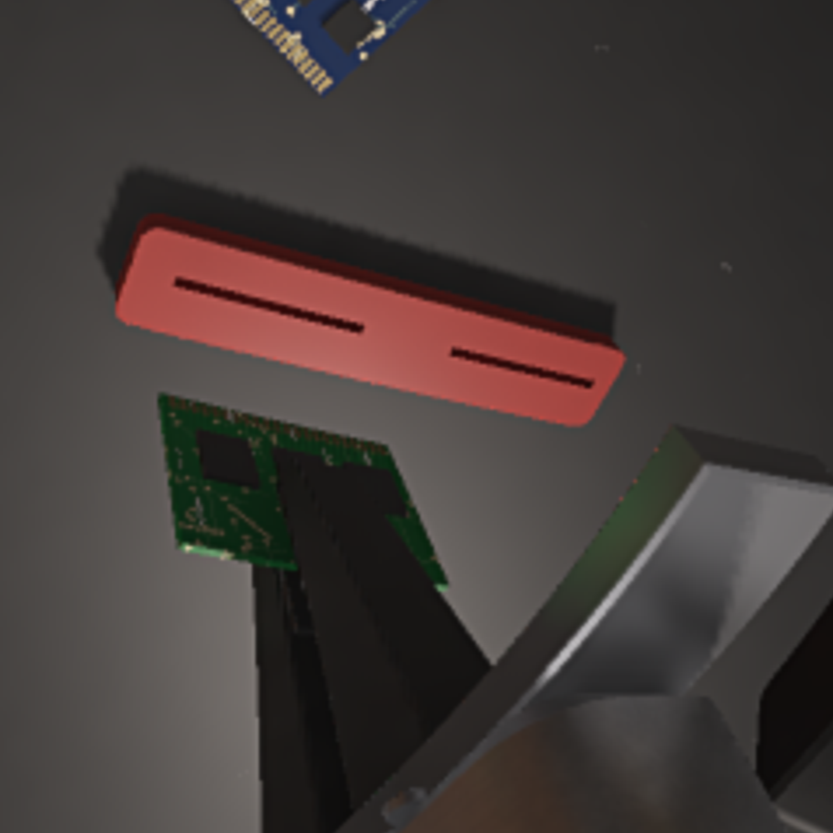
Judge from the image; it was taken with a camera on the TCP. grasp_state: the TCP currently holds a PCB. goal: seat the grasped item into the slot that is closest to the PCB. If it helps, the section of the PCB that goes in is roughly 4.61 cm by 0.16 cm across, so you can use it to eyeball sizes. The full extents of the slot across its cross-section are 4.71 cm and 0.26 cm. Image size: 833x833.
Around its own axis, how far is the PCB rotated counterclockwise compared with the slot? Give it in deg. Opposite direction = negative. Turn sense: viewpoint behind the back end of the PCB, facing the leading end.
-1.6
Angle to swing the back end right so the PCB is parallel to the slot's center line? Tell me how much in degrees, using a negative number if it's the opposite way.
-2.0
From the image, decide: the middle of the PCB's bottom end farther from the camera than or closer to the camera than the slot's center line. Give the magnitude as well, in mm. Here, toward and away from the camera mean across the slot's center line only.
5 mm closer
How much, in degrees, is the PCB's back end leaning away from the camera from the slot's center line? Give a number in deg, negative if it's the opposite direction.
-0.4
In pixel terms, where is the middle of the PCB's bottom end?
[277, 423]
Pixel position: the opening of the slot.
[272, 306]
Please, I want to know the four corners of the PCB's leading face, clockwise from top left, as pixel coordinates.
[162, 391], [385, 443], [381, 450], [159, 399]
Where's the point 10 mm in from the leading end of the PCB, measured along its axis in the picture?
[288, 457]
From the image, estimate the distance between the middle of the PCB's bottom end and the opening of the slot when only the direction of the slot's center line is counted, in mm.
47
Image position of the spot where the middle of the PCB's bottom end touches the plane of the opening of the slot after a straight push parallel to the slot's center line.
[243, 295]
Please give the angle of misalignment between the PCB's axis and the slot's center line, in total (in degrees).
2.0
